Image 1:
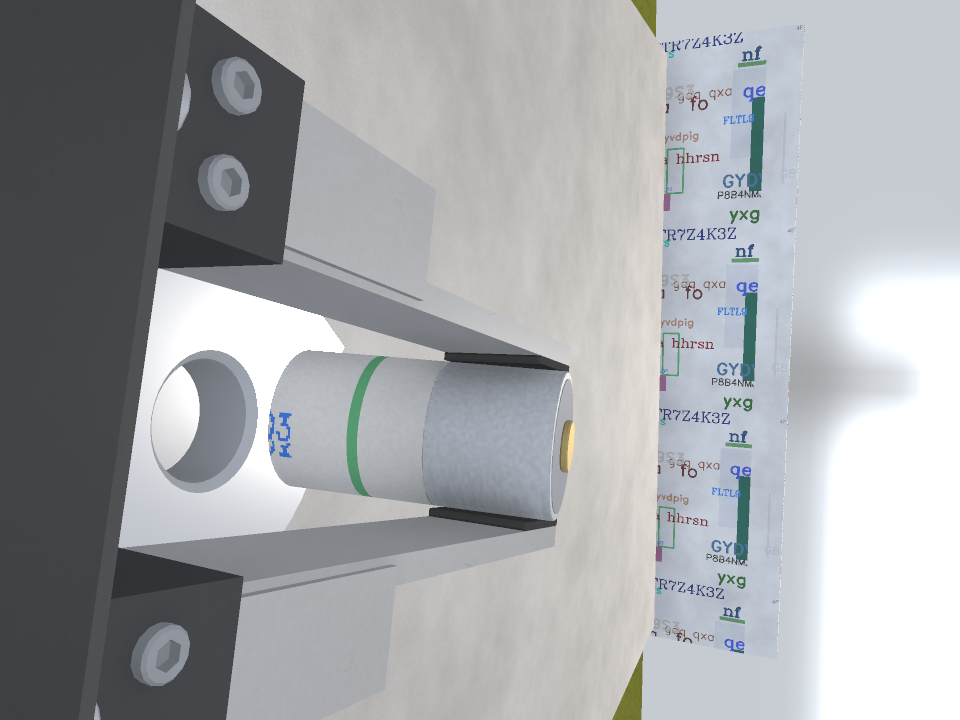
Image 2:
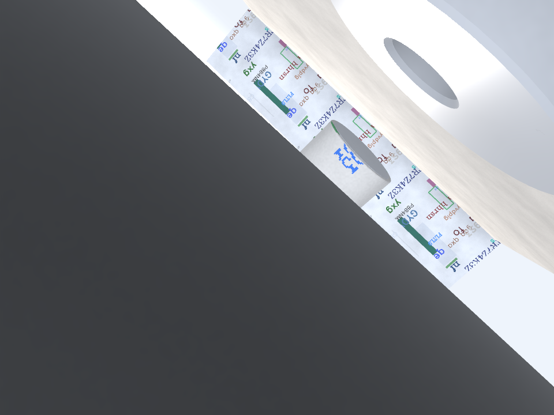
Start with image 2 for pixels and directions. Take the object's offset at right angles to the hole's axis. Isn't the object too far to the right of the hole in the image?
Yes
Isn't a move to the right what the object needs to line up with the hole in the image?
No
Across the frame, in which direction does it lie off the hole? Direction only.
right
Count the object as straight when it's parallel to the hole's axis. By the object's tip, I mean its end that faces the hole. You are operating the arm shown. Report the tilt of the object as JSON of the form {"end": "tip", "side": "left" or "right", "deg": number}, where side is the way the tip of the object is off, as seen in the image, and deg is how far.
{"end": "tip", "side": "right", "deg": 2.7}
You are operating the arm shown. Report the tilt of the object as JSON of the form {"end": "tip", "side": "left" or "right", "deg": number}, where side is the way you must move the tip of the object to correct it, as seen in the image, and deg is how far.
{"end": "tip", "side": "left", "deg": 2.7}
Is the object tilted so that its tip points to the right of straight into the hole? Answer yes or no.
yes
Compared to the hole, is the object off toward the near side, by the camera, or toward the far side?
Toward the near side, 4.3 mm.
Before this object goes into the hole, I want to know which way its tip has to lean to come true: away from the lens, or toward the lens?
Away from the lens
